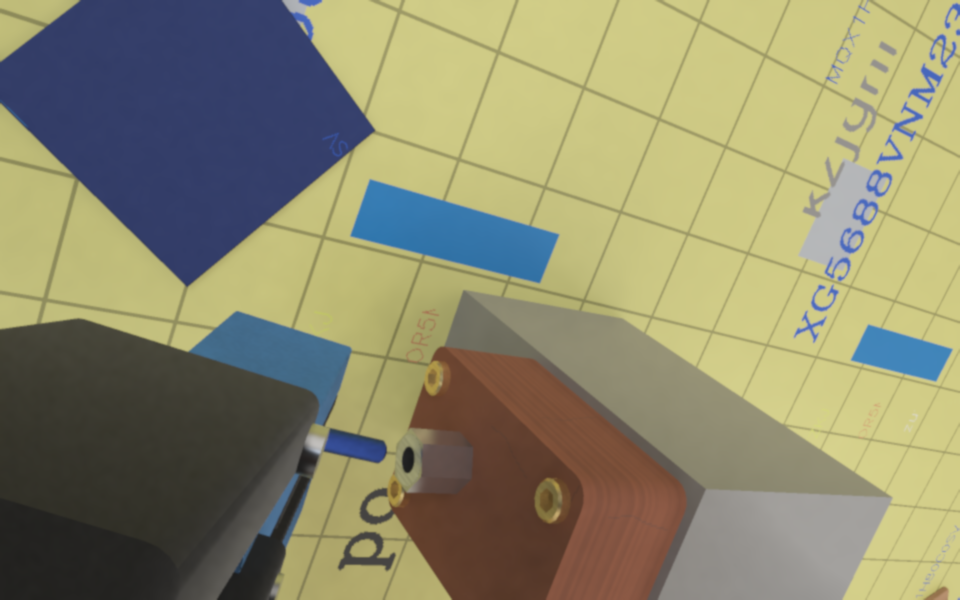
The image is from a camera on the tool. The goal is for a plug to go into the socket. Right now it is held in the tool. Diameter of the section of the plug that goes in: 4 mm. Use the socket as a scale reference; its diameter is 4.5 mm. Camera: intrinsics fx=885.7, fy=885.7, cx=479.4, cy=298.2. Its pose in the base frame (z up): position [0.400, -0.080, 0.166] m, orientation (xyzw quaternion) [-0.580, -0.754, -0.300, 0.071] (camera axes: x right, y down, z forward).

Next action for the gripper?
Swing the plug's tail end 8° toward the bottom of the picture, pivoting on its tip. Move the plug 1.0 mm toward the bottom of the picture and 1.9 mm nearer to the camera. Then guide it straight in.
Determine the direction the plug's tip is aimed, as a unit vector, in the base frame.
[0.12, 0.99, 0.08]
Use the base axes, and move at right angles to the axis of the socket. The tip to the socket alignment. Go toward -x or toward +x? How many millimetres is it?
0.0 mm
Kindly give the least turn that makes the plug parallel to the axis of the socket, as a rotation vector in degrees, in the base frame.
[-5, 0, 7]
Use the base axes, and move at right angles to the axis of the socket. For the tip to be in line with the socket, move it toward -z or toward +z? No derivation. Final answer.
+z
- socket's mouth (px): x=408, y=459
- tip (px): x=383, y=452
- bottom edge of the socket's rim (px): x=407, y=473
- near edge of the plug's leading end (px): x=386, y=452
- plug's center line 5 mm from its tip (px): x=356, y=446
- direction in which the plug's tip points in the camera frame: [0.82, 0.28, 0.49]
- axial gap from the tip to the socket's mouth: 3.9 mm
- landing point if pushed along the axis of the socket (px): x=403, y=453
